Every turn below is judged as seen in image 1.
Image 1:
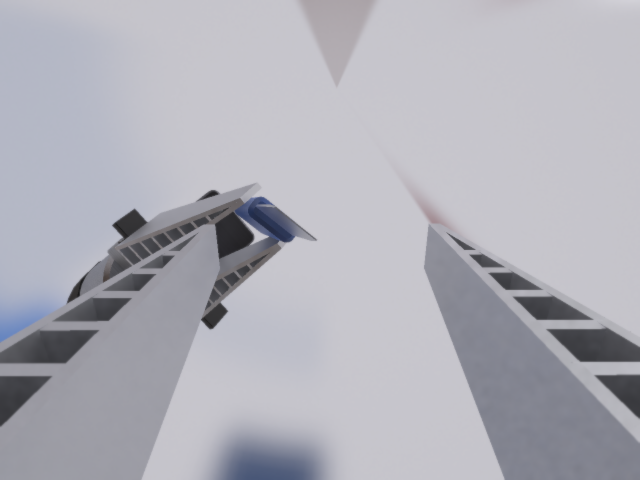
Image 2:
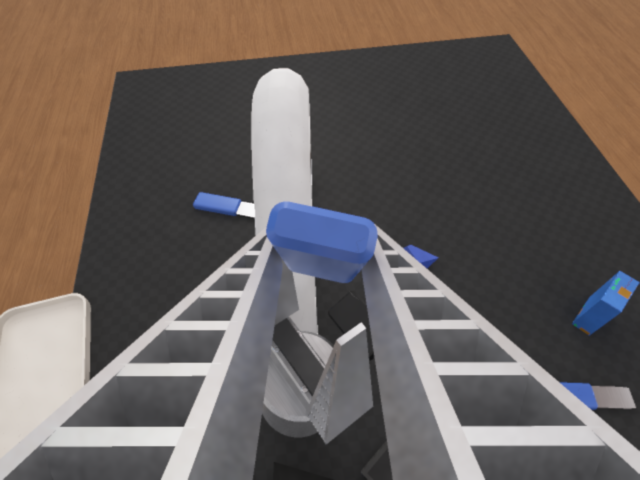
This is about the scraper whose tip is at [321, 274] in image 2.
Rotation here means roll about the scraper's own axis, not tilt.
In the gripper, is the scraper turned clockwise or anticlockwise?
Anticlockwise
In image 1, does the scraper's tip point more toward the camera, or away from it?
Toward
